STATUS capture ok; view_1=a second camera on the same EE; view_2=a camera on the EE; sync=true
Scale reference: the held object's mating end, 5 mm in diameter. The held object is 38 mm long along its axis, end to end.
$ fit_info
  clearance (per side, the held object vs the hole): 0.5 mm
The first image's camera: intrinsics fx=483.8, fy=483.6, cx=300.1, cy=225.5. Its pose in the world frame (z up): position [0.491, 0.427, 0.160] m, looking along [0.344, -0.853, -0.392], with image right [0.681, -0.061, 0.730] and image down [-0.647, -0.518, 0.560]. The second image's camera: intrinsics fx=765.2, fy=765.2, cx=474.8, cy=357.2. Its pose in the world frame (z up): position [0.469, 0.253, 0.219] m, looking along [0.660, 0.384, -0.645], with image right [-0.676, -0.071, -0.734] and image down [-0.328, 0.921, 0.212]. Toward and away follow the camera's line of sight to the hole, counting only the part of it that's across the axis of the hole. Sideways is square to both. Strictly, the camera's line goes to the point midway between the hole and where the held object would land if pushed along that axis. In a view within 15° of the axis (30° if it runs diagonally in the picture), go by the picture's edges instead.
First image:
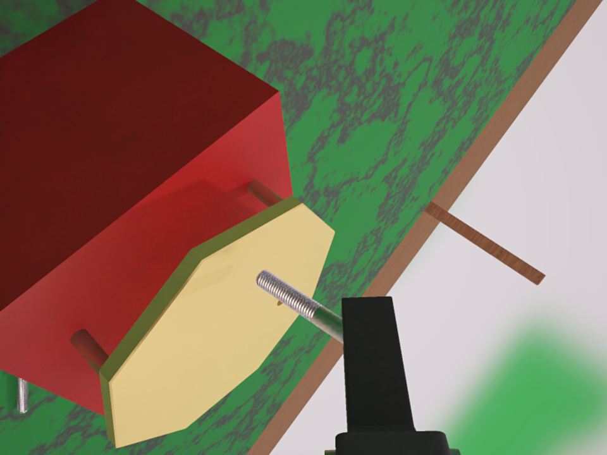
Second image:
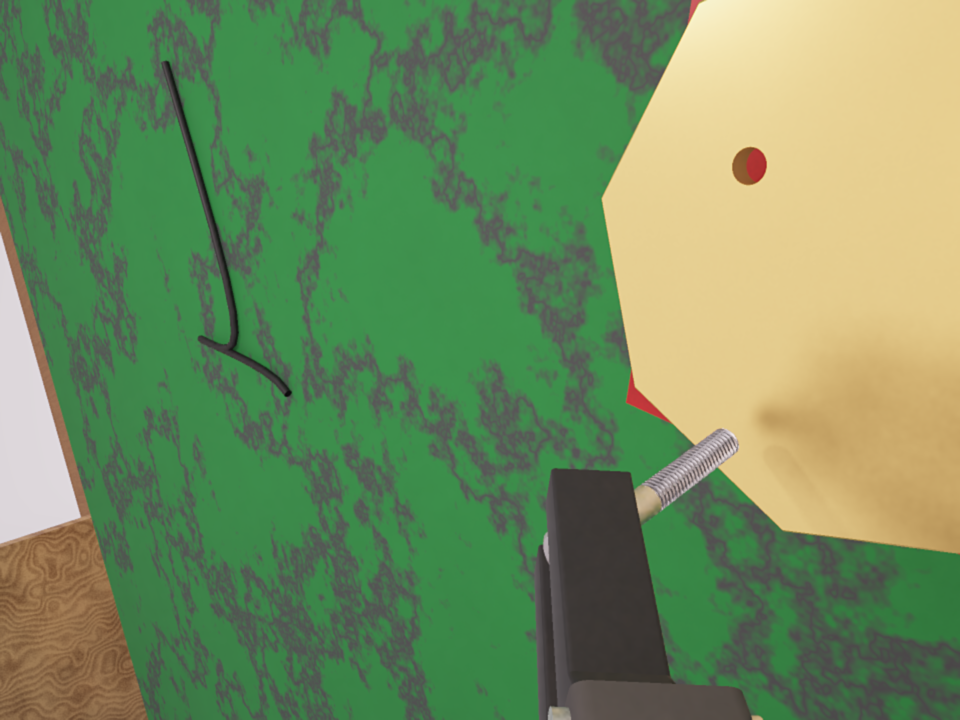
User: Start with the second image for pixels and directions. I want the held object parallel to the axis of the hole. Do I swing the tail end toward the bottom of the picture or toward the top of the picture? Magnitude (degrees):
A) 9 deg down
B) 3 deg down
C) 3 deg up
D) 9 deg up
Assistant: D
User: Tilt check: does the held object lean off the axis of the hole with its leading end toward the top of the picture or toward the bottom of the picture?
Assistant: up
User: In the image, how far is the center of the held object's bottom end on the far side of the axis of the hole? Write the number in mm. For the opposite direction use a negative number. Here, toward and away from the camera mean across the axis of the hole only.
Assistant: 15.6
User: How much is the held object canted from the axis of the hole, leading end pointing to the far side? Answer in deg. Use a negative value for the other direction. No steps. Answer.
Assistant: -10
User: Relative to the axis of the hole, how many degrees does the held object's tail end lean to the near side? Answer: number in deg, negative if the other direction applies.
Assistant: -10
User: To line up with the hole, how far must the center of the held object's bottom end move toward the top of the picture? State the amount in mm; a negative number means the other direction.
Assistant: 40.9
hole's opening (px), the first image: (283, 299)
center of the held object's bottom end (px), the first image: (261, 277)
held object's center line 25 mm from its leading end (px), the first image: (334, 325)
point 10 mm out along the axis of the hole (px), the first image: (303, 317)
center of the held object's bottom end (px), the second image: (726, 440)
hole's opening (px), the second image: (749, 166)
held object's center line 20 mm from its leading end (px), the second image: (648, 499)
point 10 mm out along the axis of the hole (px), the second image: (715, 169)
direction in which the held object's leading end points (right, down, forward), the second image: [0.77, -0.39, 0.51]
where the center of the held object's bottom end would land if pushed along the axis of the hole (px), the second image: (747, 429)
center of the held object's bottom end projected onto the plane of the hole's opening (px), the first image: (244, 262)
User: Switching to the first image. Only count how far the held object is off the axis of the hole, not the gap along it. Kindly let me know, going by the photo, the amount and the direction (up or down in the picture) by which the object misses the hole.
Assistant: Up, 0.7 mm
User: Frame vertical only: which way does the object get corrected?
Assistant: Toward the bottom
